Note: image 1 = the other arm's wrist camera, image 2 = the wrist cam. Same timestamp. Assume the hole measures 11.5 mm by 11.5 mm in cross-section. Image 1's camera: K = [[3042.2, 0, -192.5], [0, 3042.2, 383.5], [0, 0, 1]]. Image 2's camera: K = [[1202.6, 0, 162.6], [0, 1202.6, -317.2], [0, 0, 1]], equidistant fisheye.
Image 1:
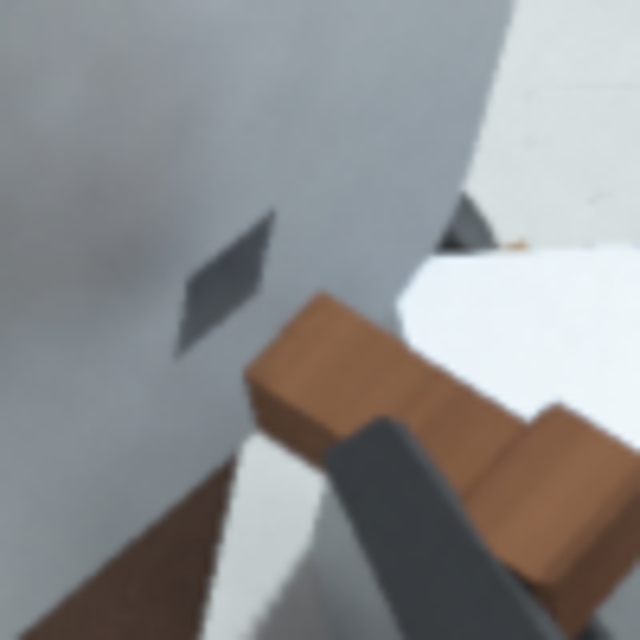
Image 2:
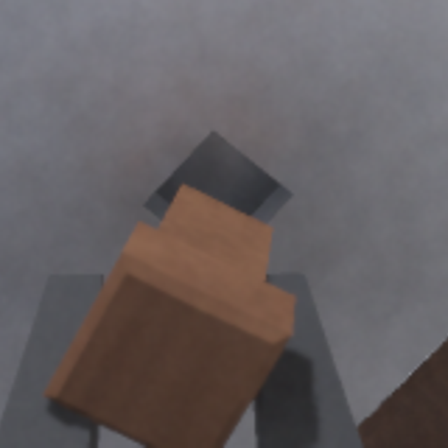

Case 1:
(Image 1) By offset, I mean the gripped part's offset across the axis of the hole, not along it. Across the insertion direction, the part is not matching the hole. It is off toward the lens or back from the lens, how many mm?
Toward the lens, 1 mm.
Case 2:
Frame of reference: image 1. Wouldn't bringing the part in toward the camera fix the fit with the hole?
No
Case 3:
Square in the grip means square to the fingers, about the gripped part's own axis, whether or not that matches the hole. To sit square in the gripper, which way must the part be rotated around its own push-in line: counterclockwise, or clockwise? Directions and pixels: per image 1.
It must be rotated counterclockwise, by 27 degrees.
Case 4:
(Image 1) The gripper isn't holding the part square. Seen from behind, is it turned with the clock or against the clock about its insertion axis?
It's turned with the clock.
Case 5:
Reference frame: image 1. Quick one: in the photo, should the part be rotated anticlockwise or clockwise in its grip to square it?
It should be rotated anticlockwise in its grip.
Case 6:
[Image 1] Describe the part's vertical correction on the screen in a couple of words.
Move it up
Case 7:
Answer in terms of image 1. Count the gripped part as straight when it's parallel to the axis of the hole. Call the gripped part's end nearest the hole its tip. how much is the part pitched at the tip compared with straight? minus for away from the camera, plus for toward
-5°
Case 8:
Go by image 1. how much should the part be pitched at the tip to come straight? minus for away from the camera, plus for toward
+5°
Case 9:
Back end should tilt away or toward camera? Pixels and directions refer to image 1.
away
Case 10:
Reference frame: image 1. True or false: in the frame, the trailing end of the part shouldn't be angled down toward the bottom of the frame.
False
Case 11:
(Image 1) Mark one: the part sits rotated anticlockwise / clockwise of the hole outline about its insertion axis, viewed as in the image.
anticlockwise
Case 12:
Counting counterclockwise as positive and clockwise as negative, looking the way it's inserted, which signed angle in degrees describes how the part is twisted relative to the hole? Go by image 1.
15°
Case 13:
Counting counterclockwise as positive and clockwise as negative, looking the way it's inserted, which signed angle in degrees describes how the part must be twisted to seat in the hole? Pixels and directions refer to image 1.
-15°
